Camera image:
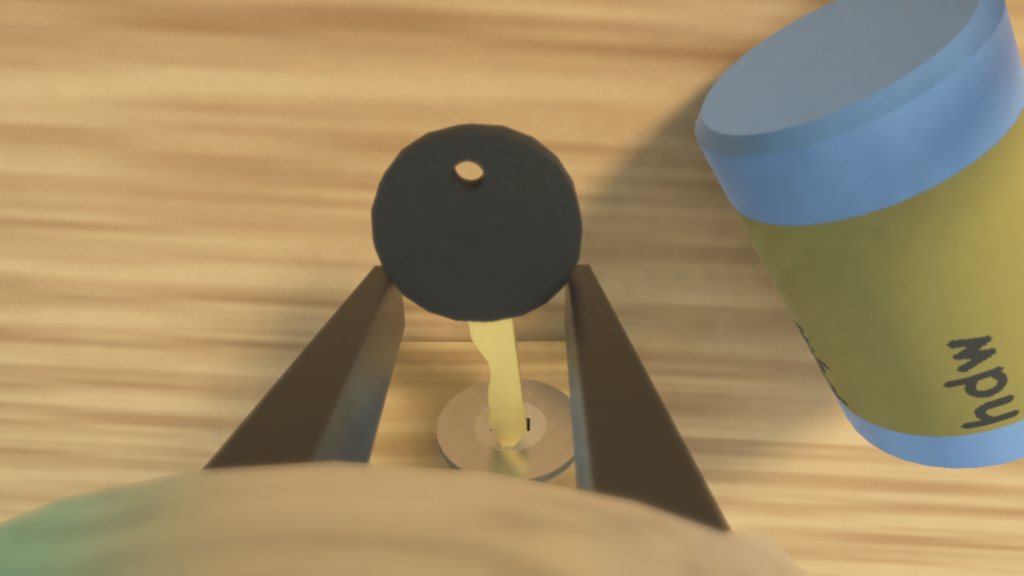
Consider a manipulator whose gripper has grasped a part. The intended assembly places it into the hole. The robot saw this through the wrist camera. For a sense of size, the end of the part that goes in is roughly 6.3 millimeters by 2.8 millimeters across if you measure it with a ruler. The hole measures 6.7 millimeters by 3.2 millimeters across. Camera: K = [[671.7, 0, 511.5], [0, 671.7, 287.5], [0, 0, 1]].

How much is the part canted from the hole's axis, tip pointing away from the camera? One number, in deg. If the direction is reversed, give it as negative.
0

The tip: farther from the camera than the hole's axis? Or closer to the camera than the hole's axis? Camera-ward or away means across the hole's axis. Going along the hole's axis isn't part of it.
Closer

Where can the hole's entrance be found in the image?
[510, 424]

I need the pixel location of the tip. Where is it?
[508, 440]

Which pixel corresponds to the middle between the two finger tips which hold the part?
[483, 293]

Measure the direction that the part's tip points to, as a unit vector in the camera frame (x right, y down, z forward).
[0.11, 0.85, 0.52]

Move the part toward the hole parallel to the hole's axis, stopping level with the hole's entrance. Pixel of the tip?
[508, 441]

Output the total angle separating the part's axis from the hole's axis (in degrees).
5
